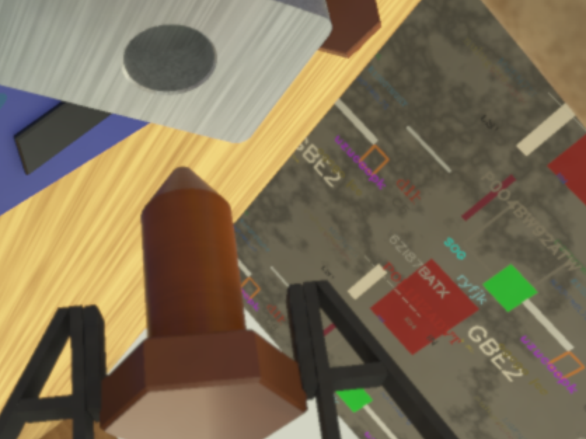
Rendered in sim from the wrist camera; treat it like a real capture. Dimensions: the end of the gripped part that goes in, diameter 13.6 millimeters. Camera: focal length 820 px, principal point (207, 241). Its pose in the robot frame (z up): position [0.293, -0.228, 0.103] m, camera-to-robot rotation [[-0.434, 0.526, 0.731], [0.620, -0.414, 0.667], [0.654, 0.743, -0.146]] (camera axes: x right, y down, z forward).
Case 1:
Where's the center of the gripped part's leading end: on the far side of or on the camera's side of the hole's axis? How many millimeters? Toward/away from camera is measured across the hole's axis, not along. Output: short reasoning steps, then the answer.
Tip at (182, 172), hole at (169, 61)
Gap along the axis ≈ 16.2 mm
Pushed straight in, it lands at (175, 95)
Its miss has a component of 34.1 px away from the camera
Scale that way ≈ 4.46 px/mm
Offset = 34.1 / 4.46 = 7.6 mm
=> 7.6 mm to the far side

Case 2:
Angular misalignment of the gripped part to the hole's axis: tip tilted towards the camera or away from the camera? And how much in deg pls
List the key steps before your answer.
If it were straight, the gripped part would be seen about 52° from end-on
It's seen about 52° from end-on
Its tail end leans 52 - 52 = 0°
=> 0 degrees

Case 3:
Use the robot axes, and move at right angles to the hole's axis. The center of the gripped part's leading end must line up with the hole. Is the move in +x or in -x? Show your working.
Move right ≈ -0.5 mm, along [-0.46, 0.67, 0.58]
Move away from the camera ≈ -7.7 mm, along [0.89, 0.35, 0.30]
x: -0.5 × -0.46 + -7.7 × 0.89 = -6.6 mm
=> -x

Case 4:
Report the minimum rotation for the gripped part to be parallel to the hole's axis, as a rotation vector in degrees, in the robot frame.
[0, 0, 0]

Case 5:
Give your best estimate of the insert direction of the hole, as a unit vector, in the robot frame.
[0.00, 0.65, -0.76]
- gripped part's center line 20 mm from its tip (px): (192, 284)
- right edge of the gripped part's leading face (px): (192, 171)
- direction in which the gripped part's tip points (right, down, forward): [-0.09, -0.83, 0.55]
